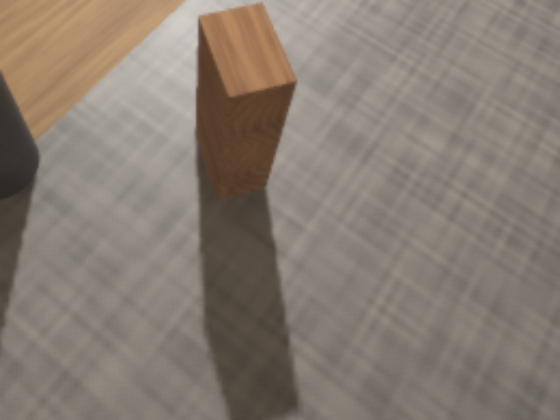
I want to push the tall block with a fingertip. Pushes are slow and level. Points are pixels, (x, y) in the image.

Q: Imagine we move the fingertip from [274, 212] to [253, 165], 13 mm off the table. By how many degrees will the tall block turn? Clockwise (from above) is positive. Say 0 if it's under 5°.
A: -20
